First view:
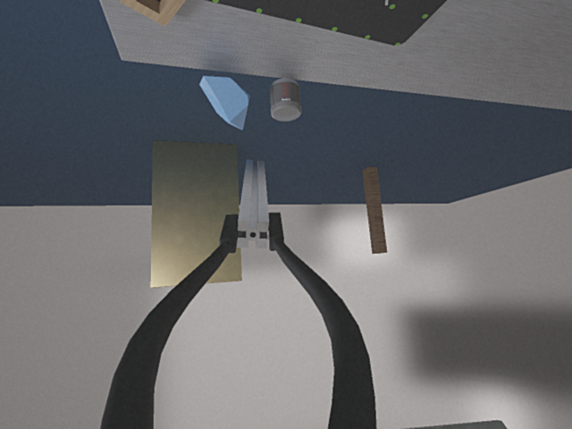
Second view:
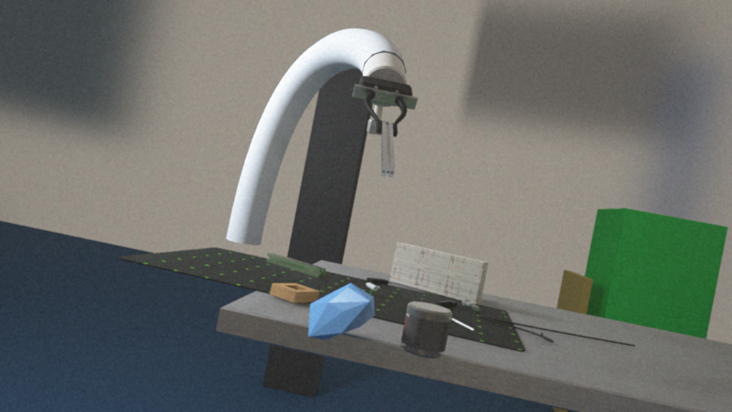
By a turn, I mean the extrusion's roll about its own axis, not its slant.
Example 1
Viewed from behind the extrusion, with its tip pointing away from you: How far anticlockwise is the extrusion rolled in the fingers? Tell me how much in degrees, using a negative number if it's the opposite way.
-7
